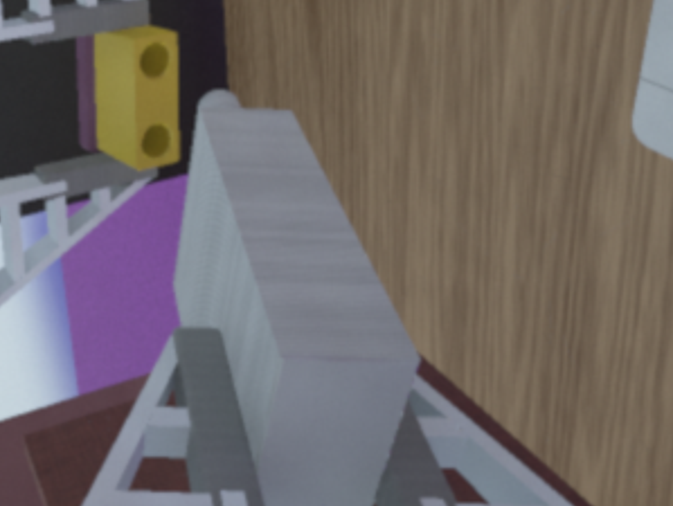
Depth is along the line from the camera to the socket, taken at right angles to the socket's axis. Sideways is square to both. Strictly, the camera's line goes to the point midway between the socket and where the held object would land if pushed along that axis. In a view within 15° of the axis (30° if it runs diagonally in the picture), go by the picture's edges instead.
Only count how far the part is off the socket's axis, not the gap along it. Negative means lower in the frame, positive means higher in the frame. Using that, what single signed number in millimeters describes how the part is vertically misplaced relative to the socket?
-4.5 mm
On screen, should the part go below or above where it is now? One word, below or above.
above
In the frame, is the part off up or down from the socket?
down
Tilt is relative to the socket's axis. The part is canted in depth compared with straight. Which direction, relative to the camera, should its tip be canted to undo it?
Toward the camera
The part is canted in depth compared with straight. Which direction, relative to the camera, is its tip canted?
Away from the camera
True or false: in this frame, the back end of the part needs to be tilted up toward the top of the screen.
True
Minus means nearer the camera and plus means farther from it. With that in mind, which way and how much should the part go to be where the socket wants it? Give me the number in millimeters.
+6.1 mm
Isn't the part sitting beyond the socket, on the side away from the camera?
No
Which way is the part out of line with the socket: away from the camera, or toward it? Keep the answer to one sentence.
It is out of line toward the camera.
